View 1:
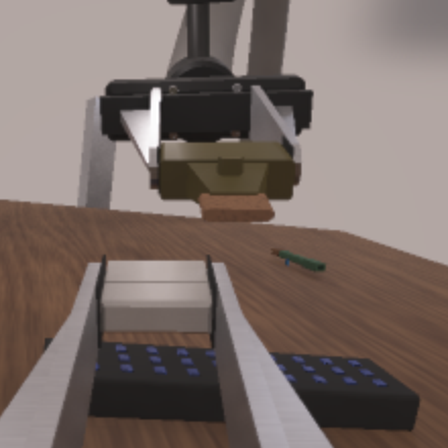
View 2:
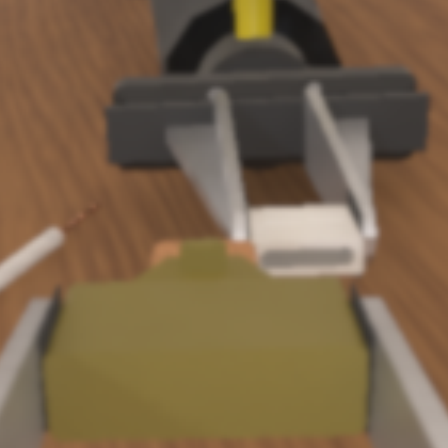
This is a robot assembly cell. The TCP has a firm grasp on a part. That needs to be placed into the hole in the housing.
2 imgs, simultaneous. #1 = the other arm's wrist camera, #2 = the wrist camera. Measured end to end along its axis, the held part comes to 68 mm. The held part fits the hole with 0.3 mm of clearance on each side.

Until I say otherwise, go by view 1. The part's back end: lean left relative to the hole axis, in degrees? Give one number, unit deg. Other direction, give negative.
-1
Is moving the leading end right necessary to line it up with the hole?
no
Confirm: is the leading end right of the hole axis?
yes
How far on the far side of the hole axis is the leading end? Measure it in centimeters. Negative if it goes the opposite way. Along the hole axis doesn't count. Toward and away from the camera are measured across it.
-0.54
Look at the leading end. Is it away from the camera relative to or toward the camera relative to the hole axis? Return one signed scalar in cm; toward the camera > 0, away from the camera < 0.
0.54
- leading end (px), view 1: [238, 215]
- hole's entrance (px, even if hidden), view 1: [156, 275]
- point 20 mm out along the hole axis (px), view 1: [156, 250]
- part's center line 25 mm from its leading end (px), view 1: [230, 191]
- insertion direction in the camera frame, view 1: [-0.02, 0.39, -0.92]
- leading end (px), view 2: [204, 249]
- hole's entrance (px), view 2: [307, 258]
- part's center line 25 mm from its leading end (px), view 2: [204, 291]
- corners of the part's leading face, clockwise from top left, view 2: [156, 242], [252, 239], [252, 256], [157, 259]
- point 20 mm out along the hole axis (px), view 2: [318, 290]
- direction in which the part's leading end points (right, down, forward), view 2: [0.04, -0.38, 0.93]
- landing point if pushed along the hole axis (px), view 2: [203, 218]
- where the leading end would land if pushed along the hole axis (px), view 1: [247, 238]
